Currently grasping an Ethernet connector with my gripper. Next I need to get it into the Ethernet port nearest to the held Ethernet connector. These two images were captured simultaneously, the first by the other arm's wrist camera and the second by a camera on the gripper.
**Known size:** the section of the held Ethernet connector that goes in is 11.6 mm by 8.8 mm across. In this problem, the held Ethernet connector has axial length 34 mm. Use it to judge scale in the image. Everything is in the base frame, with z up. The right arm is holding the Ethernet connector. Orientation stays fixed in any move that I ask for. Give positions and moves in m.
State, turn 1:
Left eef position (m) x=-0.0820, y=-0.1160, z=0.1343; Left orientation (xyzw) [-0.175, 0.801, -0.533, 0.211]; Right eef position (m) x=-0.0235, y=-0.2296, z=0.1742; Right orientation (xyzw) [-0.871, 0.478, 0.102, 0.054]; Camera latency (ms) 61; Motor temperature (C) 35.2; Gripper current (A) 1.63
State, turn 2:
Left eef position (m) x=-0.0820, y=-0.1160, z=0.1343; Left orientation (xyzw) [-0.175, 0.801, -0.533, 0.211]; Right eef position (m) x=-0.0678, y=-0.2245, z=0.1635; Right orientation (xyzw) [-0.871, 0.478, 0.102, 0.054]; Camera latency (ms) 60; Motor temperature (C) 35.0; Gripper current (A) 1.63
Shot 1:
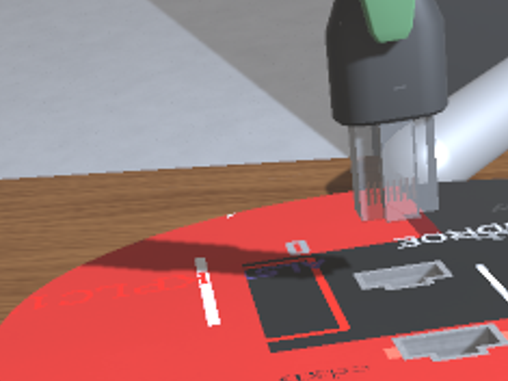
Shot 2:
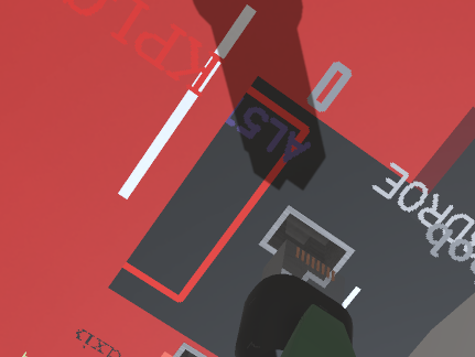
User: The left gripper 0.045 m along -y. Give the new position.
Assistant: x=-0.0820, y=-0.1610, z=0.1343
